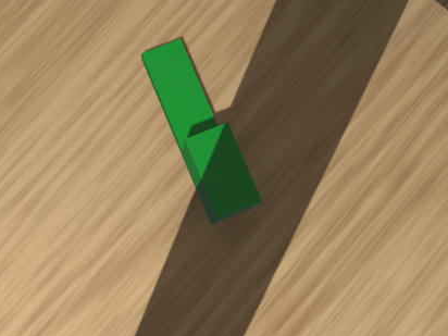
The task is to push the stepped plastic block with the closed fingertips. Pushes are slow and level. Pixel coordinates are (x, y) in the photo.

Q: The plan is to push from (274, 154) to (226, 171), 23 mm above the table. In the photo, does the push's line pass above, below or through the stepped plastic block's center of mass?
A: Below it

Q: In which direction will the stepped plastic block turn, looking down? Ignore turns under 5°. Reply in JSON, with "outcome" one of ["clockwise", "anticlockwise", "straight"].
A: {"outcome": "clockwise"}
